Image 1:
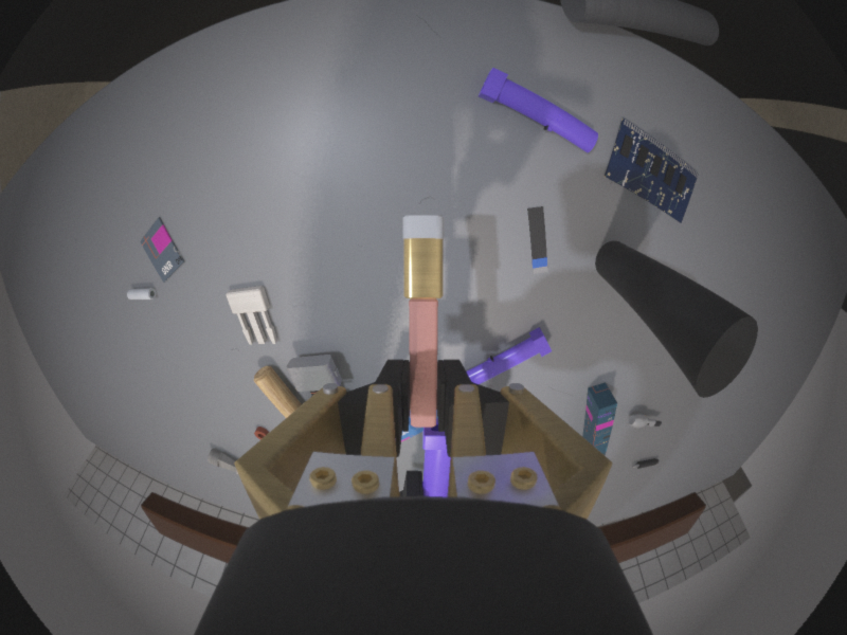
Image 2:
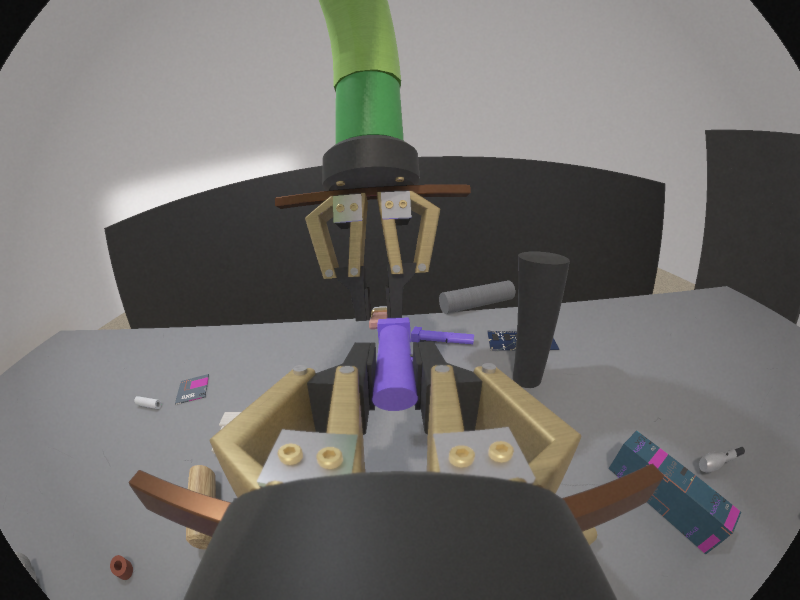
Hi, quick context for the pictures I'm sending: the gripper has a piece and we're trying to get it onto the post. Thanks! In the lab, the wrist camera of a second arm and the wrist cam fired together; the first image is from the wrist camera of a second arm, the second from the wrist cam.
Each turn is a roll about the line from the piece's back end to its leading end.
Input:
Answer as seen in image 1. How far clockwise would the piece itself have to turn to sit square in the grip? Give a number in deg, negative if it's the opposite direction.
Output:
-3
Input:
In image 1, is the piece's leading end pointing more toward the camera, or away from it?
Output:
Toward
